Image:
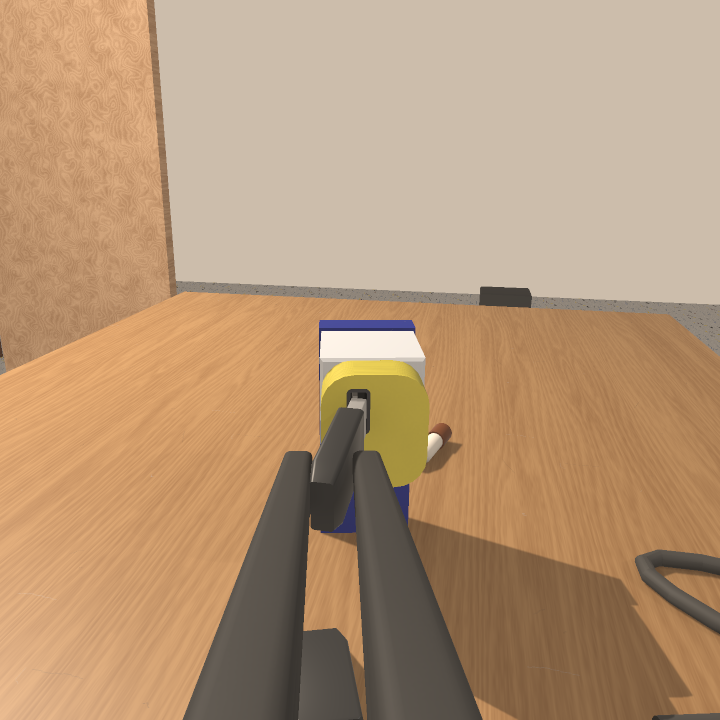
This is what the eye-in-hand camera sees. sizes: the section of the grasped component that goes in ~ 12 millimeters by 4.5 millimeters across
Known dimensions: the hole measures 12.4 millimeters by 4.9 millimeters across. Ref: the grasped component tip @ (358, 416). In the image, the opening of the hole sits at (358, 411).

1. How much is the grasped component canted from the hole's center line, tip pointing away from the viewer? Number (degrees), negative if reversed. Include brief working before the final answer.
Tip at (358, 416)
30 mm back along its center line: (337, 469)
If it were straight, that would be at (363, 462)
The difference has a component of 6.0 px away from the viewer
At about 3.55 px/mm, that's 6.0 / 3.55 = 1.7 mm
Its tail end leans asin(1.7 / 30) = 3° that way, so its tip points toward the viewer
Final answer: -3
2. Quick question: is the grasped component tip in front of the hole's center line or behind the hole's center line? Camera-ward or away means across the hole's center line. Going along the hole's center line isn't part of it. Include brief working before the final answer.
Tip at (358, 416), hole at (358, 411)
Gap along the axis ≈ 1.0 mm
Pushed straight in, it lands at (358, 414)
Its miss has a component of 3.0 px away from the viewer
Scale that way ≈ 3.1 px/mm
Offset = 3.0 / 3.1 = 1.0 mm
Final answer: Behind
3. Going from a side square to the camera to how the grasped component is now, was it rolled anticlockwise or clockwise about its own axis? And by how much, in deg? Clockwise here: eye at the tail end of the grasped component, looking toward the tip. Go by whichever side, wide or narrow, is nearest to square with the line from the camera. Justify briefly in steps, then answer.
Across its tip, its midline runs from (351, 415) to (366, 416)
Square to the camera, that would run from (351, 413) to (365, 419)
So it's rolled about 19° anticlockwise
Final answer: Anticlockwise, 19°
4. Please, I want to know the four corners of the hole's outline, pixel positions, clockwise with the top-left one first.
(350, 392), (366, 392), (366, 431), (350, 431)
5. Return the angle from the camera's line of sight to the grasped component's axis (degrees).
29°
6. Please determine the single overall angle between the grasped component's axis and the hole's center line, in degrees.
14°
